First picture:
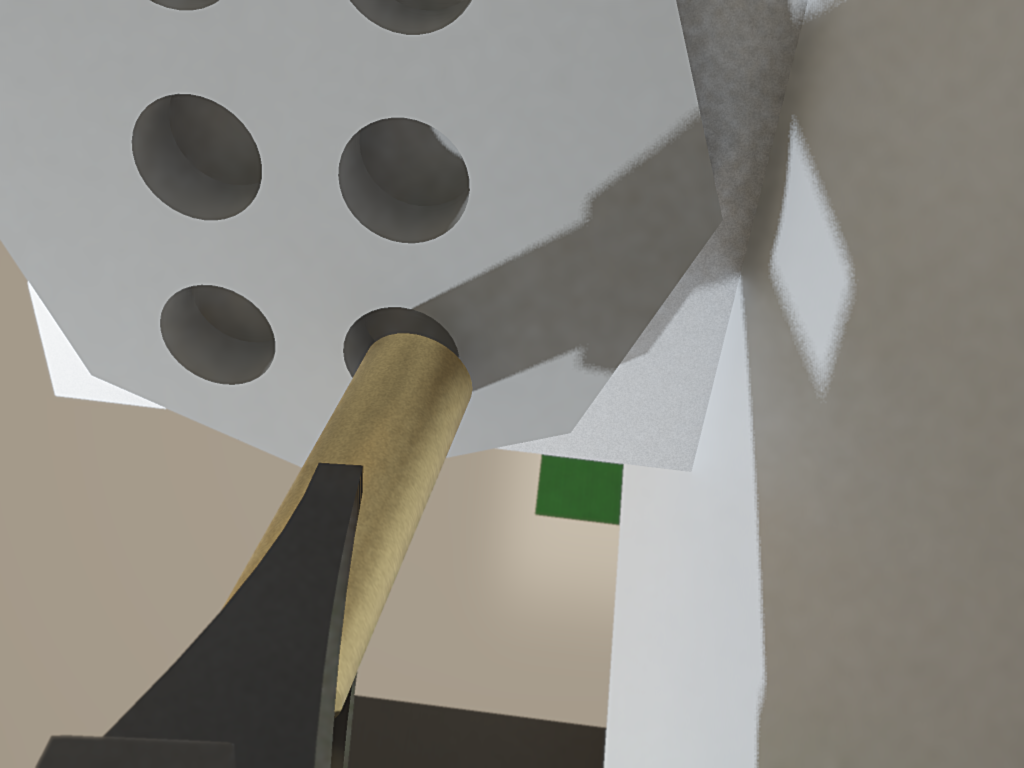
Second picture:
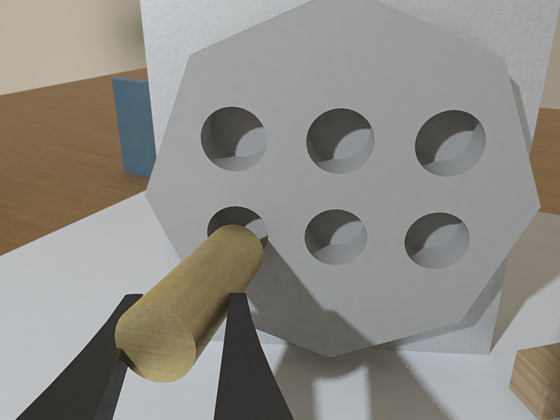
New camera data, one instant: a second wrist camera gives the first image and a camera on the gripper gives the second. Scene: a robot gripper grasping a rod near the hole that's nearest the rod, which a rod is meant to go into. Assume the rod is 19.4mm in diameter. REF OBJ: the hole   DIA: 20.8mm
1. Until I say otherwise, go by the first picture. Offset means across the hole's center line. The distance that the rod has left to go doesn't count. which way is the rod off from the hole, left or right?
right

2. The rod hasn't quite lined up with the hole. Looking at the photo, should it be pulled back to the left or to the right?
It should be pulled back to the left.

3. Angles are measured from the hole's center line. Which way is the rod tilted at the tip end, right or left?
Right

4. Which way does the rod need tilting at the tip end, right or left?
Left

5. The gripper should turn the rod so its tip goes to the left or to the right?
So the tip goes to the left.

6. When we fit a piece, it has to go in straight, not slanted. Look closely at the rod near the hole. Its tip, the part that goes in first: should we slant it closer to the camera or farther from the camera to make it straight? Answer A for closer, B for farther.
B

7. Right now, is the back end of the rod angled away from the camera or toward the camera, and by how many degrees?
Away from the camera, 10 degrees
